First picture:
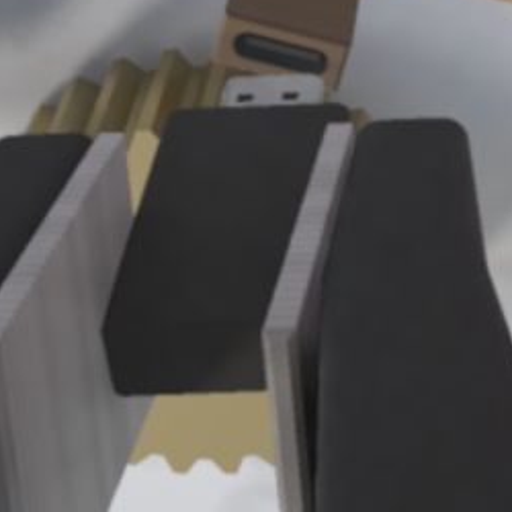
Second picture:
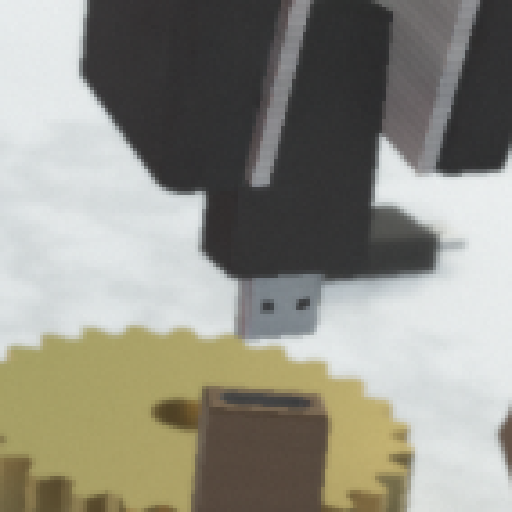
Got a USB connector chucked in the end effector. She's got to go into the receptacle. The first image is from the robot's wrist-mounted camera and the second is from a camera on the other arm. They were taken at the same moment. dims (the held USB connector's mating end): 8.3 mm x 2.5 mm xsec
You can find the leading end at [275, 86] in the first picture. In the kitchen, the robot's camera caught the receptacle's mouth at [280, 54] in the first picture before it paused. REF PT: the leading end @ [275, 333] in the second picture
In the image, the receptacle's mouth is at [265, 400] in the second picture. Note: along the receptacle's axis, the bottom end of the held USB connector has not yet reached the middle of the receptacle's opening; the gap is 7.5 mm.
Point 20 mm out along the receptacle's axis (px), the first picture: [247, 198]
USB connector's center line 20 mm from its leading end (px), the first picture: [238, 244]
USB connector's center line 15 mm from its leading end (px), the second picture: [290, 179]
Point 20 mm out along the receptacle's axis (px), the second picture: [285, 198]
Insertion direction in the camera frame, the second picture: [-0.05, 0.97, 0.22]
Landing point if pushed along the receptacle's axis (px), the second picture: [267, 409]
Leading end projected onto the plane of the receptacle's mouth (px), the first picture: [286, 36]
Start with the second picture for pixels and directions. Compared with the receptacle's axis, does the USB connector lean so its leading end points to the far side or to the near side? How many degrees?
0°
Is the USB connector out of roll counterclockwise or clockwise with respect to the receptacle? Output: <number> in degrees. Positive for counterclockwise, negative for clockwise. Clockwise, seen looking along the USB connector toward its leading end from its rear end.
20
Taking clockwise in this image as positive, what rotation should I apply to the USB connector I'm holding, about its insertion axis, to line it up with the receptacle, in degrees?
+20°
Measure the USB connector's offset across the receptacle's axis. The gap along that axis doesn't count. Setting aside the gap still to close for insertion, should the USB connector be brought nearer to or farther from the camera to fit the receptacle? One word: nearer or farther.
farther
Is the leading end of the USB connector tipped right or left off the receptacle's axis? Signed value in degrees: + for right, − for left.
0
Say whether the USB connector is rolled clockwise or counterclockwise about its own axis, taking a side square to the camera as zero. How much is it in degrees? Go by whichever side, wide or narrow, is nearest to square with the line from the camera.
30° counterclockwise
